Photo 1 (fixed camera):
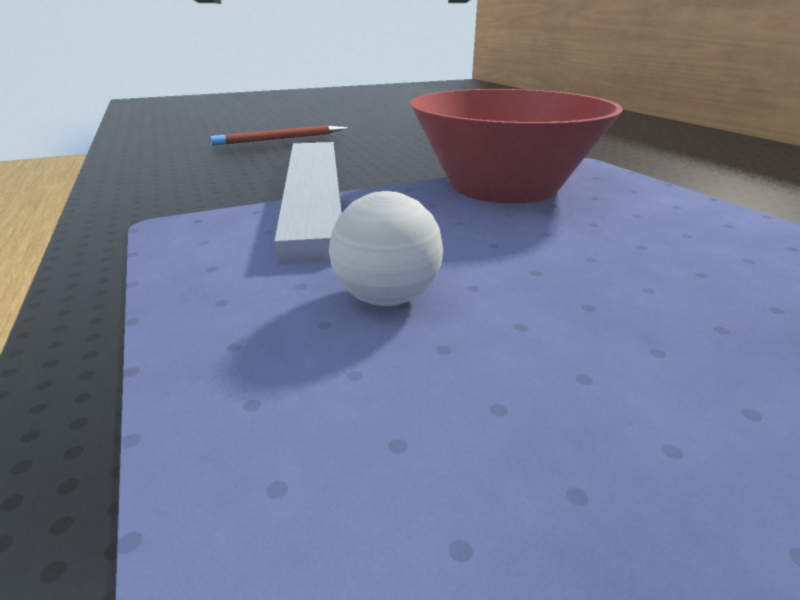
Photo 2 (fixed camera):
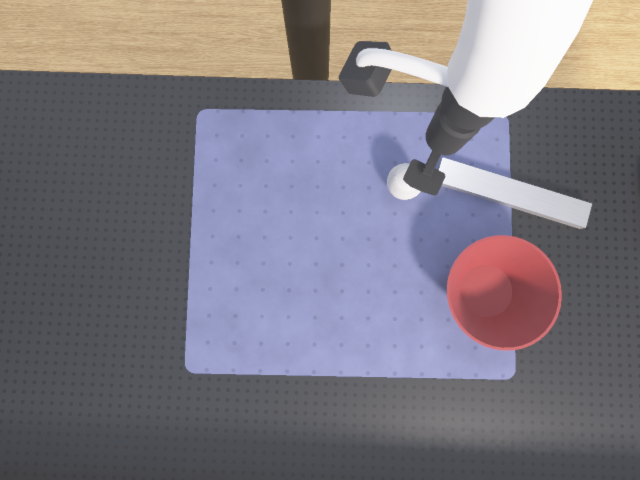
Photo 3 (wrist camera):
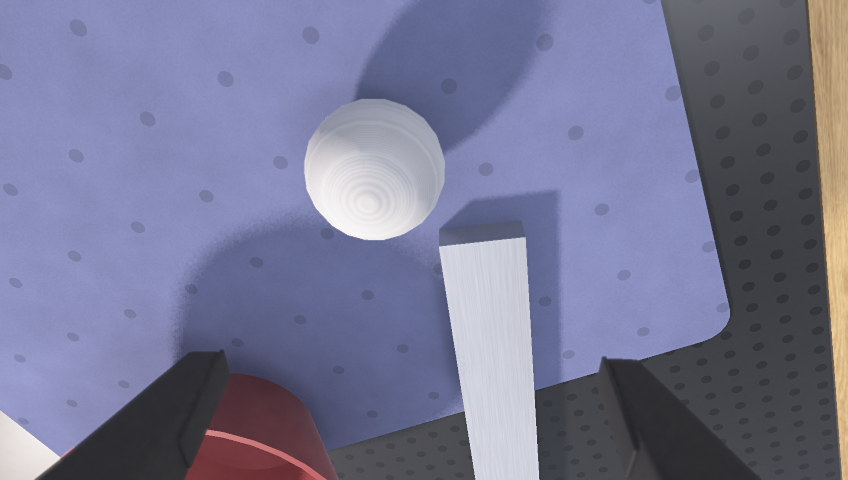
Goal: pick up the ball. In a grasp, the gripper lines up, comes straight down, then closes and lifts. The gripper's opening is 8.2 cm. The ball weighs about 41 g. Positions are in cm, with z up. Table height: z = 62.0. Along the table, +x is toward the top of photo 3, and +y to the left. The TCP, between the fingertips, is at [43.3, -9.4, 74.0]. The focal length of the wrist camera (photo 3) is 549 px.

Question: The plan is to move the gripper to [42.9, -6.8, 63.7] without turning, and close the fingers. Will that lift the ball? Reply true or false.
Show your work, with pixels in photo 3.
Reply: Open fingertips: [250, 176] and [463, 178]
Their height above the table: 1.7 cm
Way in: clear.
The fingers overlap it by 3.3 cm from their tips.
Width at the pads: 5.0 cm
Once gripped, the pads press on it about 10° from head-on.
Weight: about 41 g
Center of mass: [375, 170], 0.7 cm horizontally from the middle of where it's gripped
The pads can hold that.
Answer: true
